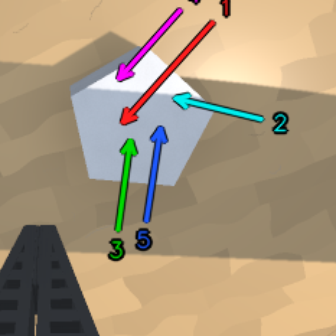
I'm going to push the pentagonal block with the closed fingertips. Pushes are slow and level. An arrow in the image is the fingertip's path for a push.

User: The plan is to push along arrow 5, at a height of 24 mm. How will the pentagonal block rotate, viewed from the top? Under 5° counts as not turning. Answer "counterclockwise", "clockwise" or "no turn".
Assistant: counterclockwise
